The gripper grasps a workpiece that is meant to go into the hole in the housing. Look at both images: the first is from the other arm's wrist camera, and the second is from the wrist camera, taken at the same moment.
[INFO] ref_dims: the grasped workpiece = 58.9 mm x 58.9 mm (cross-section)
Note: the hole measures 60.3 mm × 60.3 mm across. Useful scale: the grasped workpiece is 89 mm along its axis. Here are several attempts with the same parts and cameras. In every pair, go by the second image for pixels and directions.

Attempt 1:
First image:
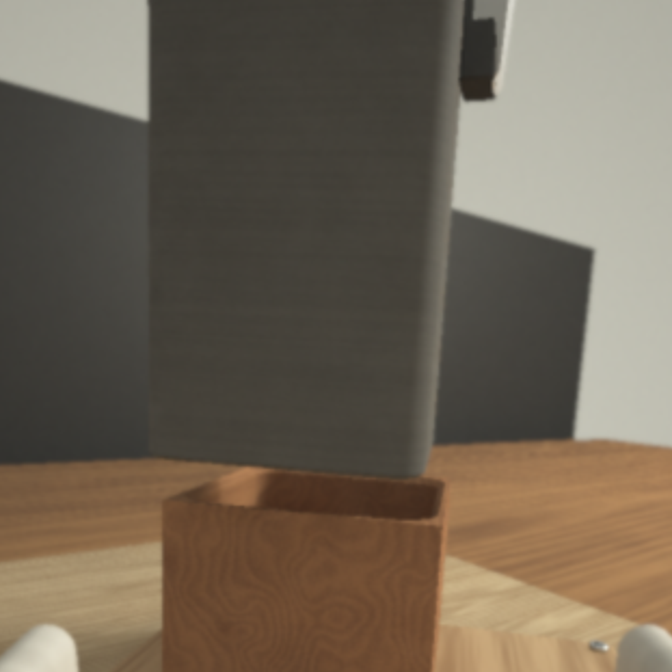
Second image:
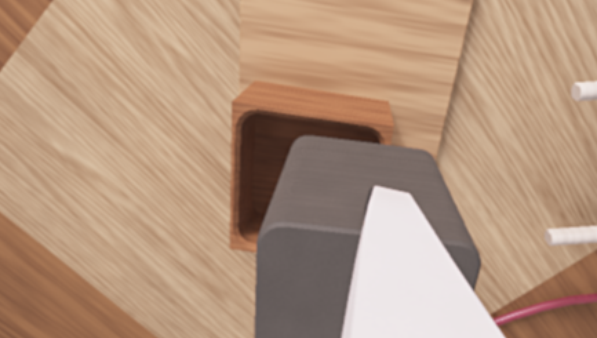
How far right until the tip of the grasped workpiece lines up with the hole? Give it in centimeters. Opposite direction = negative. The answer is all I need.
-2.3
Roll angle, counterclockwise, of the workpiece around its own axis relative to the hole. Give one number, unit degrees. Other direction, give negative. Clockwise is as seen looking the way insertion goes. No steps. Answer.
+1
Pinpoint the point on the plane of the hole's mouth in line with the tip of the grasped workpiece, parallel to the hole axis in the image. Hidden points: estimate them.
(356, 200)

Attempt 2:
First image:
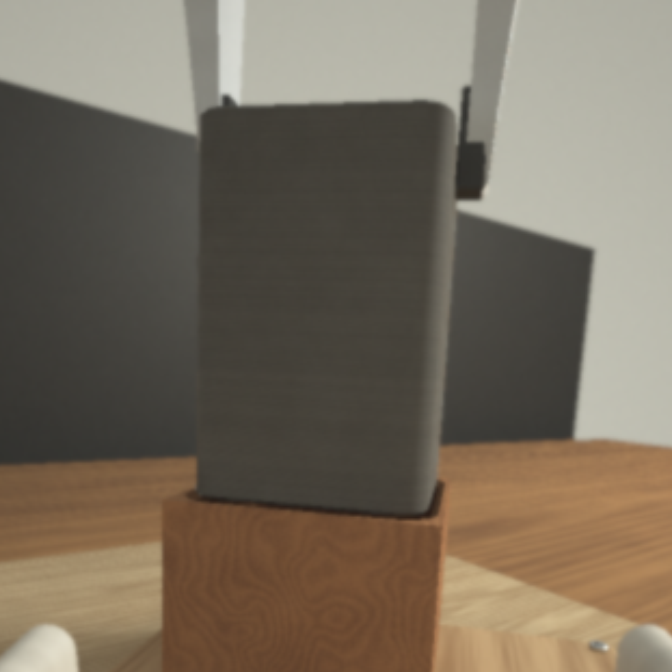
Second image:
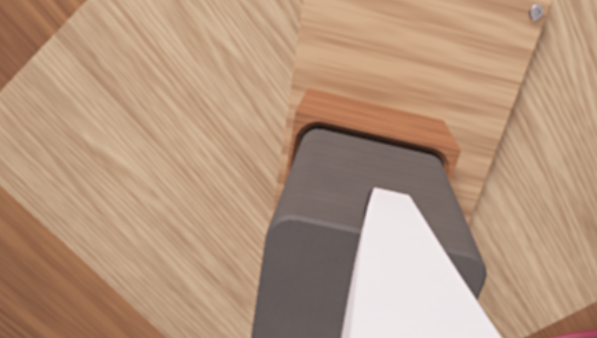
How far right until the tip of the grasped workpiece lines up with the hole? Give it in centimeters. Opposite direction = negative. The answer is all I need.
0.0
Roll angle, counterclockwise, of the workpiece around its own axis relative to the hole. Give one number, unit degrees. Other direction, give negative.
0
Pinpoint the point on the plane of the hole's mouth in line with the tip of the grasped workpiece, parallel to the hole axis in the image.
(360, 210)

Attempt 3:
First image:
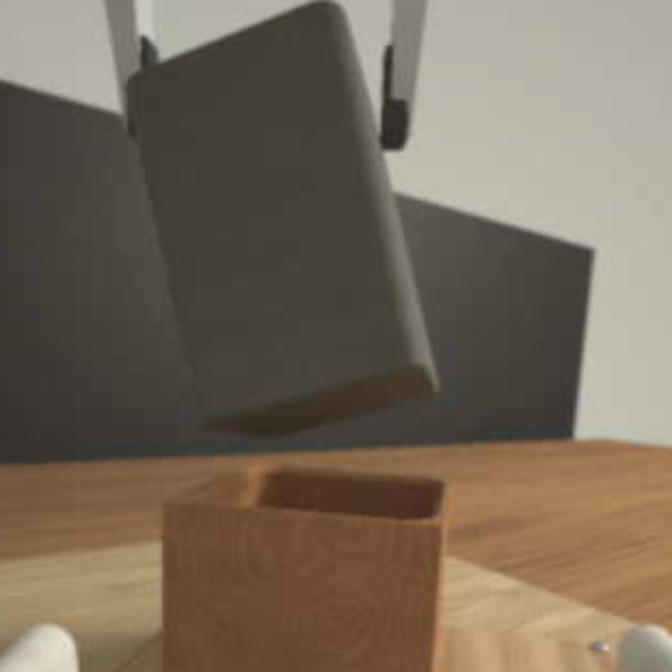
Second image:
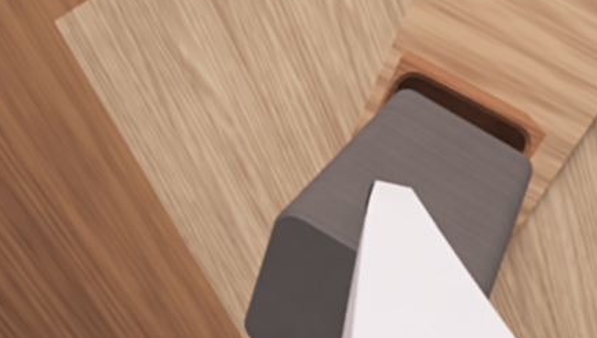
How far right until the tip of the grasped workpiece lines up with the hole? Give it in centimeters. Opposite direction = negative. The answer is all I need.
0.0
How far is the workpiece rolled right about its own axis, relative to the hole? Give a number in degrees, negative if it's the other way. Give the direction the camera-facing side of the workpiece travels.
0
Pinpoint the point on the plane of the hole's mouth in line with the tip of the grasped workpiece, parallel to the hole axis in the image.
(433, 171)

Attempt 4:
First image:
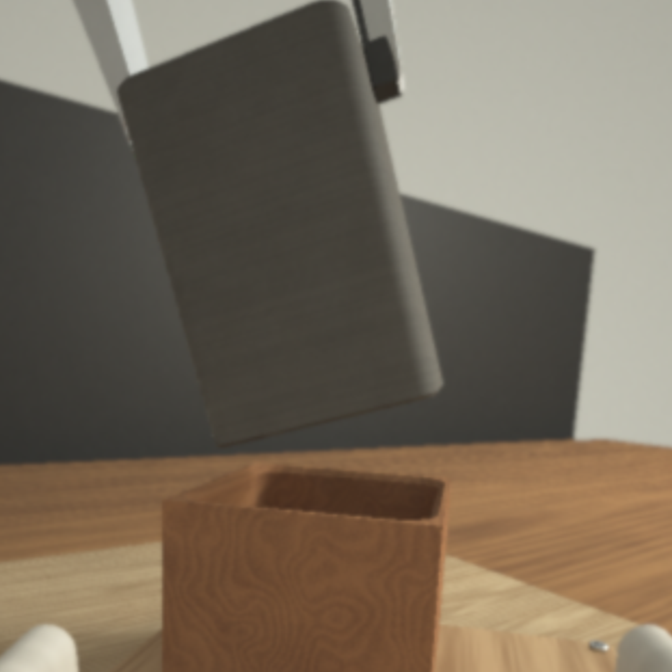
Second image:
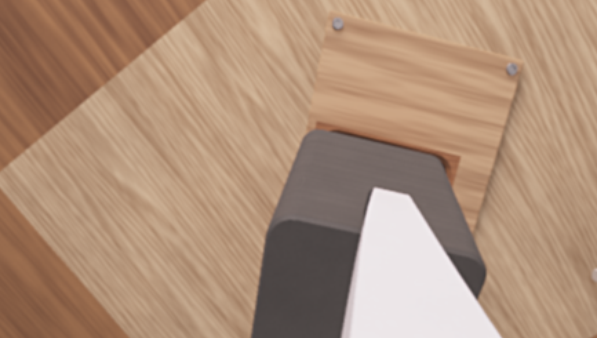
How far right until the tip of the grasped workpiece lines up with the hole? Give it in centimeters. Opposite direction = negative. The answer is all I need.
+0.6
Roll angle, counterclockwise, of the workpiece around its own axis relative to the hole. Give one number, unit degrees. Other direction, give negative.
0
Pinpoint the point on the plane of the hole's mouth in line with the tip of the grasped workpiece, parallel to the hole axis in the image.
(358, 206)
